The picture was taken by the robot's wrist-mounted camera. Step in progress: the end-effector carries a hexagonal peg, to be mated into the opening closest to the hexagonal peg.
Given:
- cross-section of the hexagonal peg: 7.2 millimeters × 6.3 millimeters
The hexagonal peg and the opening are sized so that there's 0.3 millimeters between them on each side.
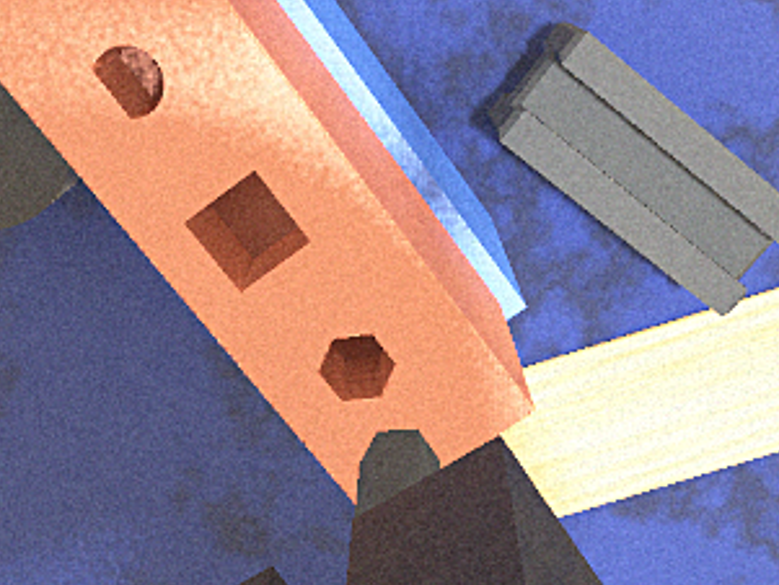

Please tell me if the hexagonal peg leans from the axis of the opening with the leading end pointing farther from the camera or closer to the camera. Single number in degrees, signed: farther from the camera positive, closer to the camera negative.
-1
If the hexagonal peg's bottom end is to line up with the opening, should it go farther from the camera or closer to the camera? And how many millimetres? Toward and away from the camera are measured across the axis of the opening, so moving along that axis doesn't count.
2.9 mm closer
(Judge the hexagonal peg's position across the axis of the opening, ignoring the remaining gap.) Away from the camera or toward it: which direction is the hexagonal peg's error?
Away from the camera.
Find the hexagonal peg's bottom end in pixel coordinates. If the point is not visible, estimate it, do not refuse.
[399, 460]
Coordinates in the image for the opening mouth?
[357, 369]
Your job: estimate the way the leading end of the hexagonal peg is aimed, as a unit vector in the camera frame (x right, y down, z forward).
[0.00, -0.36, 0.93]
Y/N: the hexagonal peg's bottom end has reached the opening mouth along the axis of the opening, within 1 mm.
no
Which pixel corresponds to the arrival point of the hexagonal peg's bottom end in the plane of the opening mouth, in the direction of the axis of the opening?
[396, 395]
